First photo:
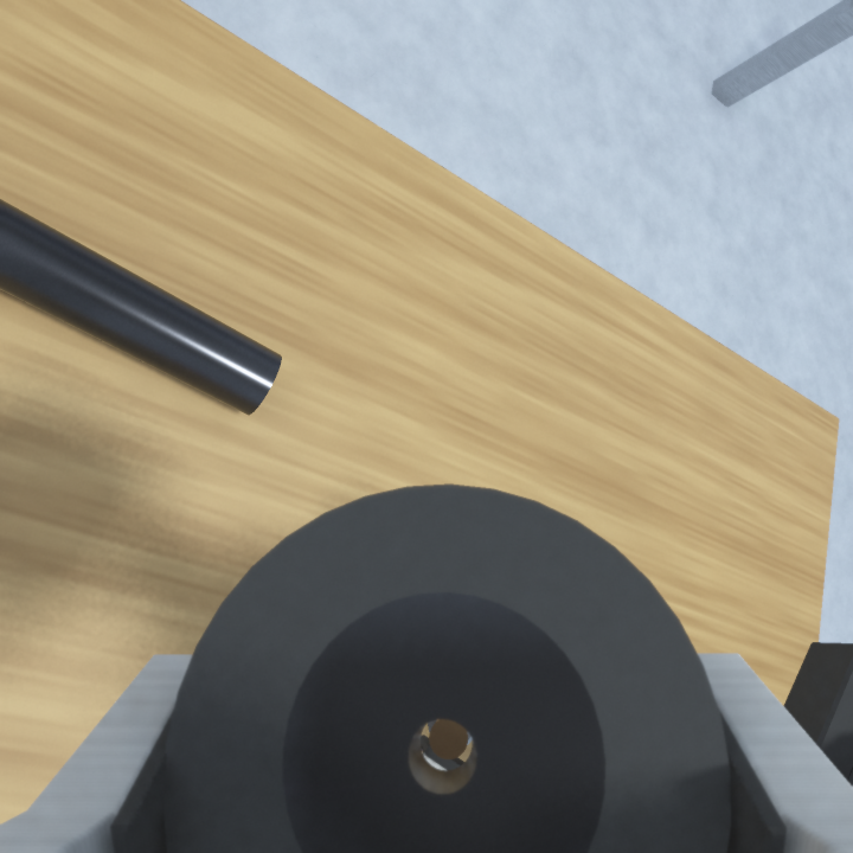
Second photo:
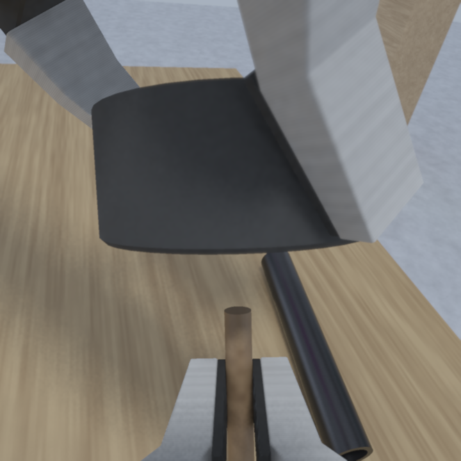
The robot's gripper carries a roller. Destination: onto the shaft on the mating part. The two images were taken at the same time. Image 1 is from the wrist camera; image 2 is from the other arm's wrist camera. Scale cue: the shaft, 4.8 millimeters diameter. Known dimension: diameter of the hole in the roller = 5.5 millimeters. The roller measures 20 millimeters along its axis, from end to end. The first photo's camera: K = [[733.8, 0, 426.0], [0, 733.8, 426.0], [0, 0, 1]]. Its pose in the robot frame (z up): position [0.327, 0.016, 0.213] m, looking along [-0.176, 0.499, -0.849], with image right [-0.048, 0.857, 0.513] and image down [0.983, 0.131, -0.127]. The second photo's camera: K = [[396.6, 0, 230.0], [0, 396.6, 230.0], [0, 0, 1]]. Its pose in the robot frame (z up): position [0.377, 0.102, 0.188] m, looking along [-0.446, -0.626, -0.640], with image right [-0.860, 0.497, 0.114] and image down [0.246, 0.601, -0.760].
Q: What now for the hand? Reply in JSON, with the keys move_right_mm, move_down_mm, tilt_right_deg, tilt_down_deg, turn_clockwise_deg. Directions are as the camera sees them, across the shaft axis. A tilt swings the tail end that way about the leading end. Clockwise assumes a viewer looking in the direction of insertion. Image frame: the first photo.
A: {"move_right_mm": 0.1, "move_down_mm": 0.3, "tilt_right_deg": 0, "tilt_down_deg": 0, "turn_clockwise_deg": 0}
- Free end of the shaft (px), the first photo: [448, 738]
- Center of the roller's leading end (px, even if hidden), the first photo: [446, 741]
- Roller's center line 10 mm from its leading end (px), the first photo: [444, 748]
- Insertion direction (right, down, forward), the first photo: [0.04, 0.35, 0.94]
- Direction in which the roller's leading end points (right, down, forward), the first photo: [0.04, 0.35, 0.94]
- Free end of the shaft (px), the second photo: [237, 310]
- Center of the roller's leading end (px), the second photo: [236, 233]
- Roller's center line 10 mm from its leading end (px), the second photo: [235, 175]
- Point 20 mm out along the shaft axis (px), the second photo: [235, 195]
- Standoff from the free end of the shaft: 13 mm
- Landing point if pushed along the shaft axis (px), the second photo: [238, 309]
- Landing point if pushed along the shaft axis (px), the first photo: [447, 735]
